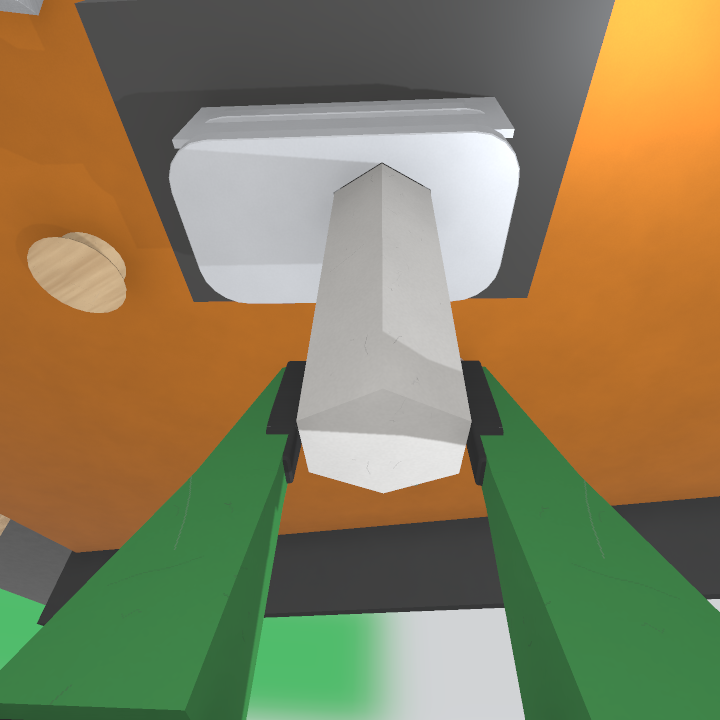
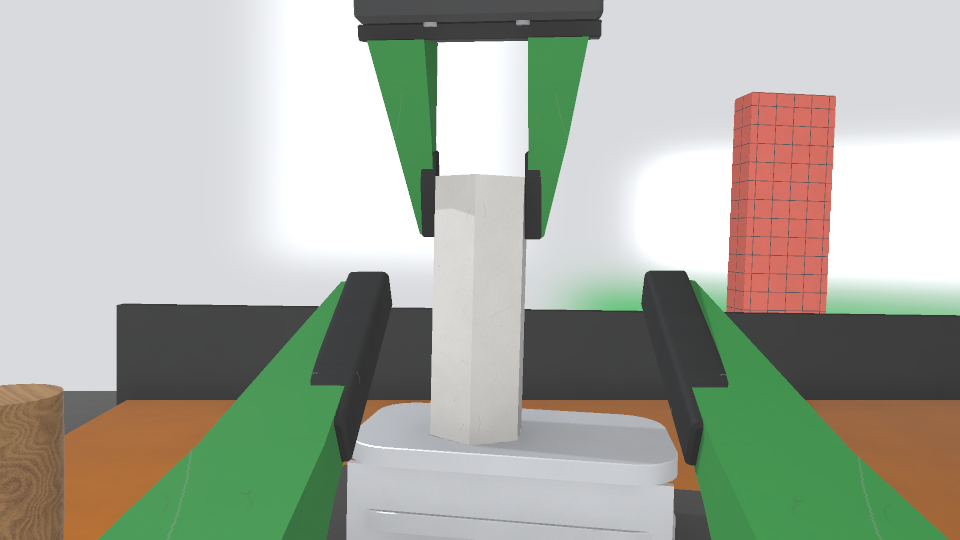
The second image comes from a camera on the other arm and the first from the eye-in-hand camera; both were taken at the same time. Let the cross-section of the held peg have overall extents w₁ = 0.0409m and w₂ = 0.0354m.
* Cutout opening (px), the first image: [382, 217]
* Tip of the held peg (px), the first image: [382, 217]
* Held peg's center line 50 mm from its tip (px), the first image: [382, 297]
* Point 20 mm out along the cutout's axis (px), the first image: [382, 244]
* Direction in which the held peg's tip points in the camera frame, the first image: [0.03, -0.72, 0.70]
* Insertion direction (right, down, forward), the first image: [0.03, -0.72, 0.70]
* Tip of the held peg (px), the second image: [476, 430]
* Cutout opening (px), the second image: [476, 430]
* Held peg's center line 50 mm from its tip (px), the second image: [479, 310]
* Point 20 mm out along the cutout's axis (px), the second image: [478, 383]
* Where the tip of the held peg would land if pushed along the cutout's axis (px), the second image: [476, 430]
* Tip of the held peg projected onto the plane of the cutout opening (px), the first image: [382, 217]
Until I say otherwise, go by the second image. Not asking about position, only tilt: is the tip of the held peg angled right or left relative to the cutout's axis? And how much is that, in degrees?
0°
